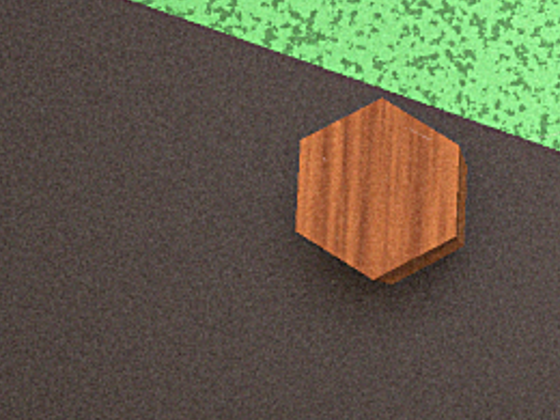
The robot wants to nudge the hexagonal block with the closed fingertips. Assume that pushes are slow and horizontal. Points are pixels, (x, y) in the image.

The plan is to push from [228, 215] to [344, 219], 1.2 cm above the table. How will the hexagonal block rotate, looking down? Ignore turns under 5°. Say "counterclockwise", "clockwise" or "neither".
counterclockwise
